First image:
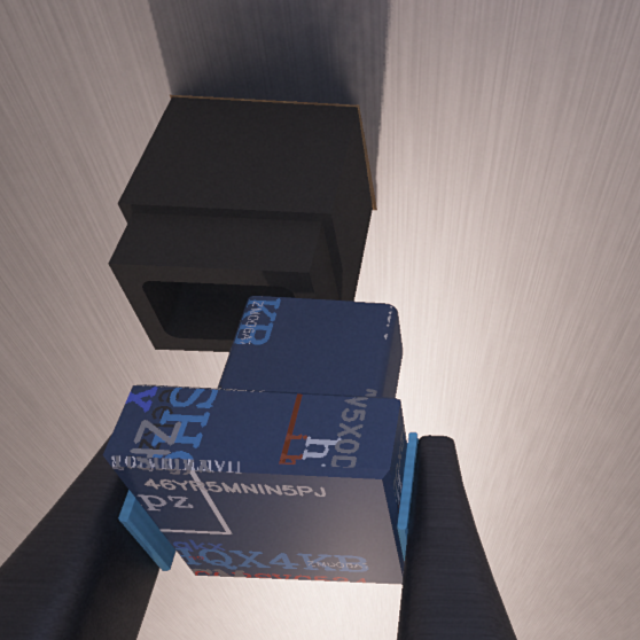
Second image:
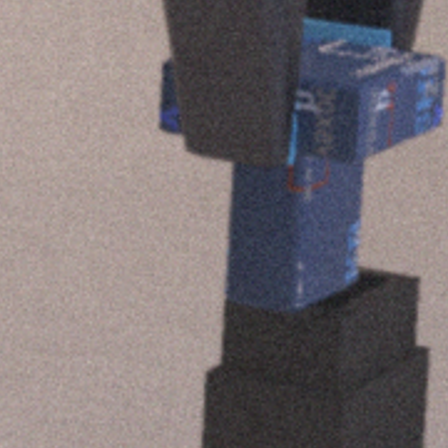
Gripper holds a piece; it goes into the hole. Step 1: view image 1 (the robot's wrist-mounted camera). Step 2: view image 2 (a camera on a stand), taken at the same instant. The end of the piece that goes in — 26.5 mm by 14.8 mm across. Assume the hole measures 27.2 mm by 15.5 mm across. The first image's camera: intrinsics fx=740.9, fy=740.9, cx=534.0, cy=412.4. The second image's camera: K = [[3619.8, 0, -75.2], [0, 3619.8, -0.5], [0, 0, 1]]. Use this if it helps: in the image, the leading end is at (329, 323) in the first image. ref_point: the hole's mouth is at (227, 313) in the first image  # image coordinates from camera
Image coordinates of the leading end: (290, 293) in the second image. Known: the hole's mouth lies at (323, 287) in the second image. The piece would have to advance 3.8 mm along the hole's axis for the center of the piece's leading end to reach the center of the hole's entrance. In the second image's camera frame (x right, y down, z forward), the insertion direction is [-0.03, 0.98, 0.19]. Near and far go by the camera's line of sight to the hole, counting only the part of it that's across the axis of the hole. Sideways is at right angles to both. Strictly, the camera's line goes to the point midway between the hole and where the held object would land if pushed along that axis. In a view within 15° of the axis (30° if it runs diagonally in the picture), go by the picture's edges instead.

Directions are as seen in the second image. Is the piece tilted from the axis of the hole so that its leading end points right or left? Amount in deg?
left, 1 deg

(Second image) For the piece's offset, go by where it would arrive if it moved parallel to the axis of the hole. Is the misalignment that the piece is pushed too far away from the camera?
No

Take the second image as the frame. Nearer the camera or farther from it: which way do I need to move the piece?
Farther from it.
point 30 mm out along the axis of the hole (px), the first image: (183, 447)
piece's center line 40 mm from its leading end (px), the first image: (280, 517)
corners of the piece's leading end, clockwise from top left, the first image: (254, 295), (392, 303), (398, 348), (271, 341)
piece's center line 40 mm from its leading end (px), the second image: (305, 70)
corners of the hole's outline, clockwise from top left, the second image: (252, 296), (315, 264), (393, 278), (331, 311)
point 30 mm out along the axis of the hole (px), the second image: (332, 126)
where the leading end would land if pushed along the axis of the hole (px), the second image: (289, 314)
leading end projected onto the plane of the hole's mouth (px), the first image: (332, 308)
